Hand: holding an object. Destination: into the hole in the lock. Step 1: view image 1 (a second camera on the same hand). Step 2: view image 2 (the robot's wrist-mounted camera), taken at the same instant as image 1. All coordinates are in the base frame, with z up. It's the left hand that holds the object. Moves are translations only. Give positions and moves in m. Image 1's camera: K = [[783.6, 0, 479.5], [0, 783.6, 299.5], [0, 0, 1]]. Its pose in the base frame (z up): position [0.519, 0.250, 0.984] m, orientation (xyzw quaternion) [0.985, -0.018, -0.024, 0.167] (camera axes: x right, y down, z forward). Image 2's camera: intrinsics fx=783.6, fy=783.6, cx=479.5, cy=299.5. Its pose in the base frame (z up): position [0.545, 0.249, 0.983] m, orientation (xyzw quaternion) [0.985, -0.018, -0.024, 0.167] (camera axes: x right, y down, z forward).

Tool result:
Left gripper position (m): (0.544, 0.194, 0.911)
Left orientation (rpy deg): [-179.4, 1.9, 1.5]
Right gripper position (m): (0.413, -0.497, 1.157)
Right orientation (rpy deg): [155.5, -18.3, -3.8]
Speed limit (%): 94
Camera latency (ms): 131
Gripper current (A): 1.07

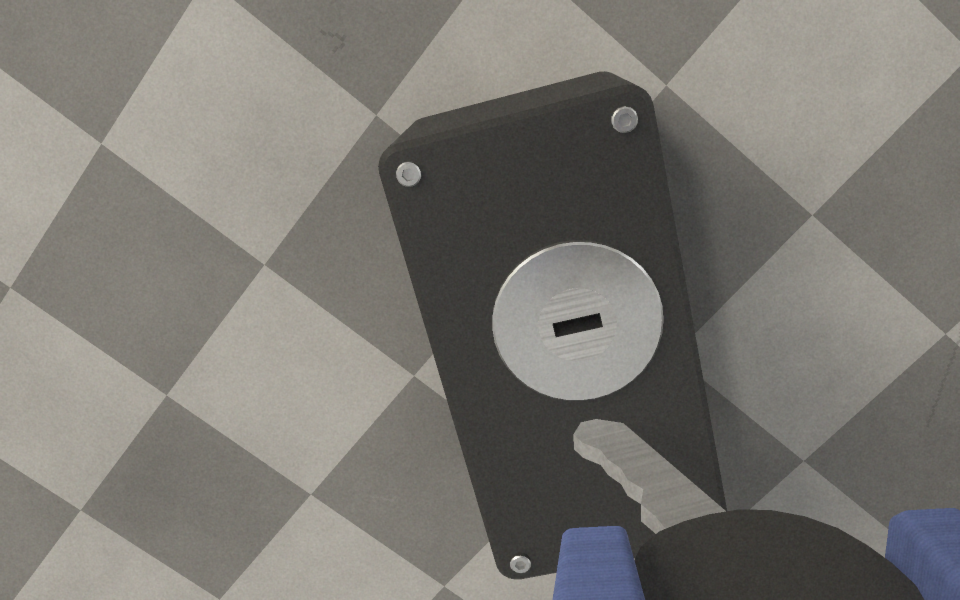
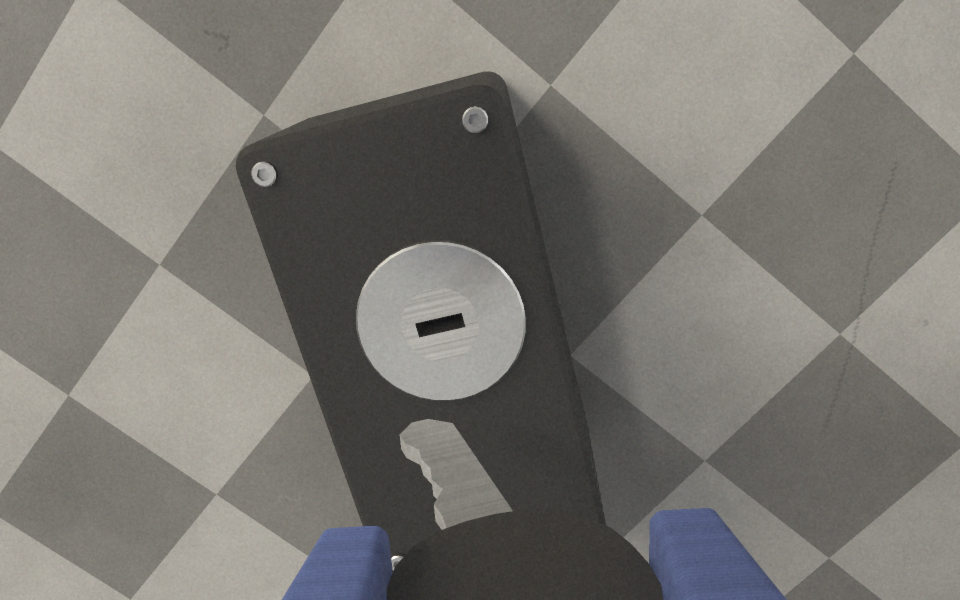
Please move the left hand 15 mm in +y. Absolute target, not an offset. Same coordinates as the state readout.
(0.544, 0.209, 0.911)

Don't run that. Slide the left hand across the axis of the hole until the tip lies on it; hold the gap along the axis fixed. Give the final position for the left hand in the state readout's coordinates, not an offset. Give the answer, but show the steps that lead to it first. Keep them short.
Now at (0.544, 0.194, 0.911)
Move by (0.001, 0.005, 0.000)
x: 0.544 + 0.001 = 0.545
y: 0.194 + 0.005 = 0.199
z: 0.911 + 0.000 = 0.911
Answer: (0.545, 0.199, 0.911)
